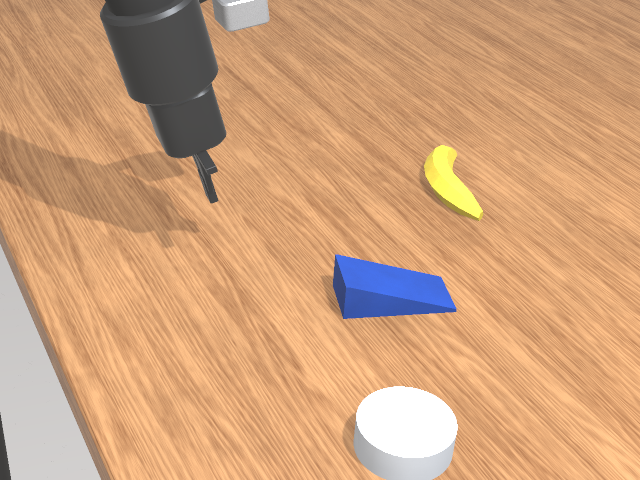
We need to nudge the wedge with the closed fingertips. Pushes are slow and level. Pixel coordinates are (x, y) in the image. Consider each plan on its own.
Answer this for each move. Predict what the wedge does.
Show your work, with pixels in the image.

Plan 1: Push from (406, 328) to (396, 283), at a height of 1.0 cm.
Center of mass: (379, 288)
Looking along the push, its line passes 1.5 cm right of the center of mass.
Pushing on the right turns it counterclockwise.
Answer: It slides, and turns counterclockwise by about 40° (seen from above).

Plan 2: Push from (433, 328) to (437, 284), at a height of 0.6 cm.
Center of mass: (379, 288)
Looking along the push, its line passes 4.8 cm right of the center of mass.
Pushing on the right turns it counterclockwise.
Answer: It slides, and turns counterclockwise by about 35° (seen from above).

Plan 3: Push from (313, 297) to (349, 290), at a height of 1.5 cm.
Center of mass: (379, 288)
The line of the push goes through the center of mass.
That leaves almost no lever to turn it.
Answer: It slides along with almost no turn.

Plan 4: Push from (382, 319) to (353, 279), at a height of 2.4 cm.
Center of mass: (379, 288)
Looking along the push, its line passes 2.3 cm left of the center of mass.
Pushing on the left turns it clockwise.
Answer: It slides, and turns clockwise by about 30° (seen from above).

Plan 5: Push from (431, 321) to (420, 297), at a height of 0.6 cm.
Center of mass: (379, 288)
Looking along the push, its line passes 3.4 cm right of the center of mass.
Pushing on the right turns it counterclockwise.
Answer: It slides, and turns counterclockwise by about 25° (seen from above).

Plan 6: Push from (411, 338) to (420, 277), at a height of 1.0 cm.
Center of mass: (379, 288)
Looking along the push, its line passes 3.2 cm right of the center of mass.
Pushing on the right turns it counterclockwise.
Answer: It slides, and turns counterclockwise by about 45° (seen from above).
